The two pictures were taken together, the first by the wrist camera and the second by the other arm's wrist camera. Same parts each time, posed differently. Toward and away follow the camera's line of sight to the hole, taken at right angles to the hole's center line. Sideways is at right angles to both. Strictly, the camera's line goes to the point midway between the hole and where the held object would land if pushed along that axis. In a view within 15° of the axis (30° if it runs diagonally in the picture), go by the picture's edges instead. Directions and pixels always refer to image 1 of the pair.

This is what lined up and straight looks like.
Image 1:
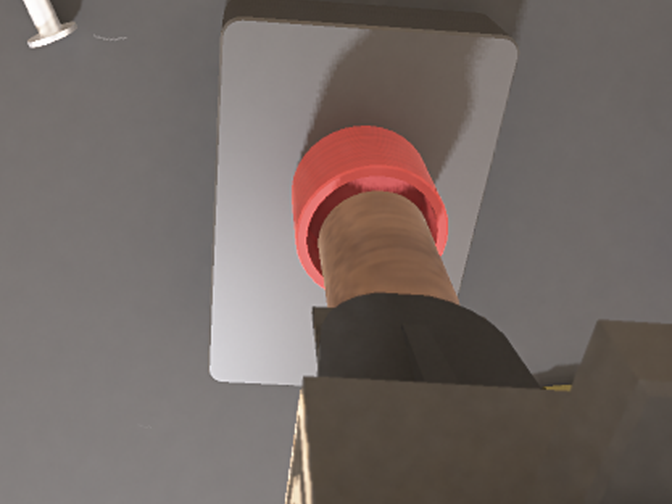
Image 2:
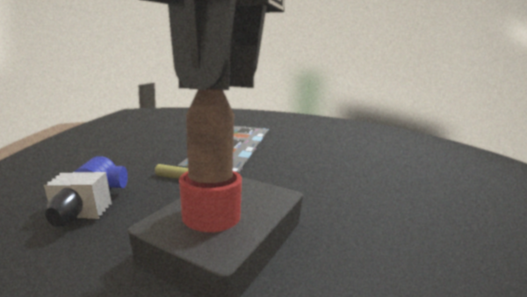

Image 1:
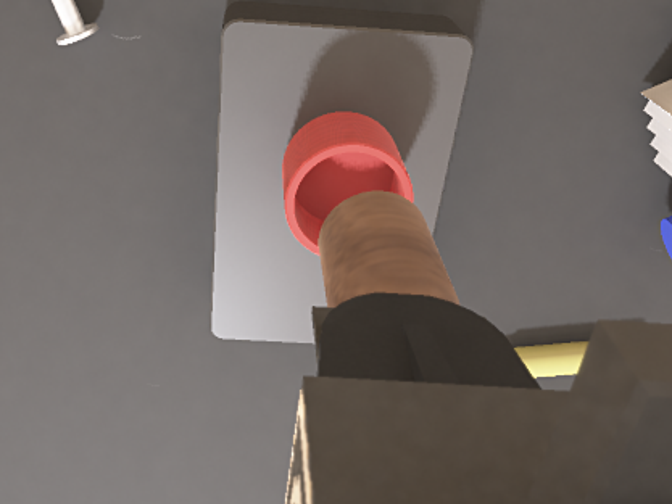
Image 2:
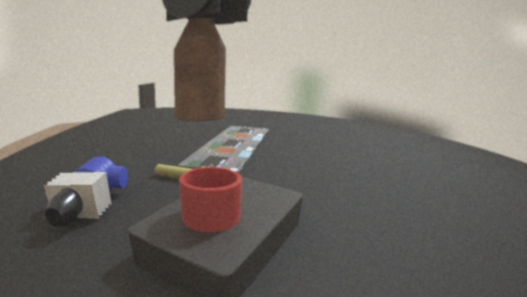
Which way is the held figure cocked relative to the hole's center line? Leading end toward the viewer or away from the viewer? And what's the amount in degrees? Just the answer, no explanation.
0°
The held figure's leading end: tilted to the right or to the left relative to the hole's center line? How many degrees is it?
0°
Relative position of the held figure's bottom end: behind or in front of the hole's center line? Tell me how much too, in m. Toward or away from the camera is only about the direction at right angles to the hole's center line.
0.006 m in front
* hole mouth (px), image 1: (349, 204)

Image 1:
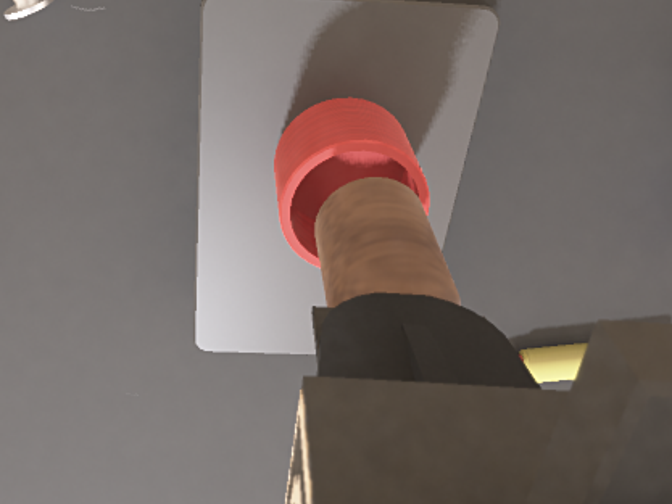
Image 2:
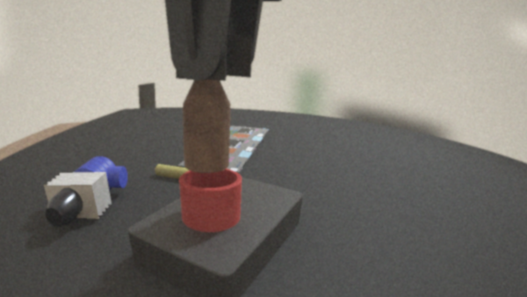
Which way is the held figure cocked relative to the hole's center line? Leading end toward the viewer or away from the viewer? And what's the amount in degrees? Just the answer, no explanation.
0°
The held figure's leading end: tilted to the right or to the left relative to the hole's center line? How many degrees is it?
0°
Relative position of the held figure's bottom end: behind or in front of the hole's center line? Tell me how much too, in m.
0.001 m behind
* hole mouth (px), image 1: (354, 211)

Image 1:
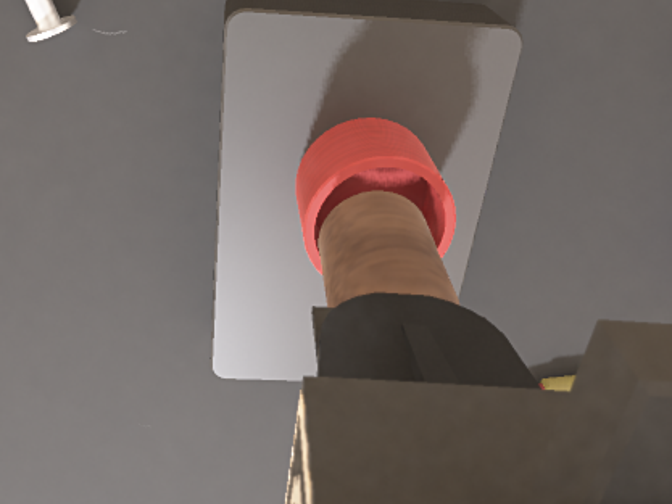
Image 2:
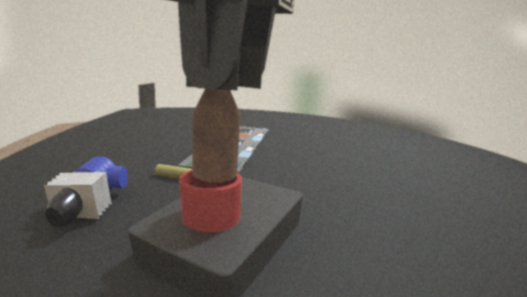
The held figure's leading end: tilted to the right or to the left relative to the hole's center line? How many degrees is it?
2° right
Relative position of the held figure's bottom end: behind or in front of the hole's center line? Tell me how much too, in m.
0.001 m behind
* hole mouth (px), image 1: (379, 229)

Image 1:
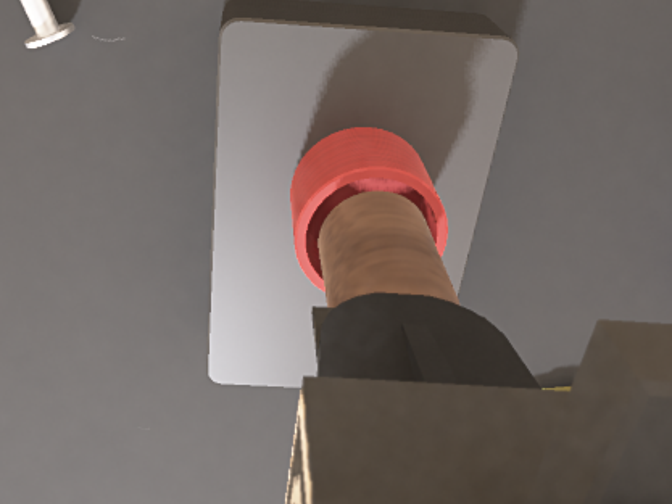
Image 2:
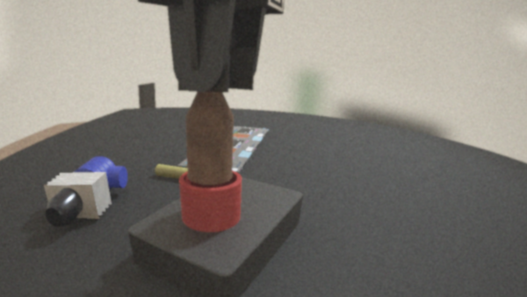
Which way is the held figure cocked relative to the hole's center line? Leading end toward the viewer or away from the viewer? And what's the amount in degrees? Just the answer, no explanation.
0°
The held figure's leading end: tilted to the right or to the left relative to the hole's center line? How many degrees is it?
0°
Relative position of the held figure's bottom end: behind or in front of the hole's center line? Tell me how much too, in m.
0.000 m
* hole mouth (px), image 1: (371, 239)
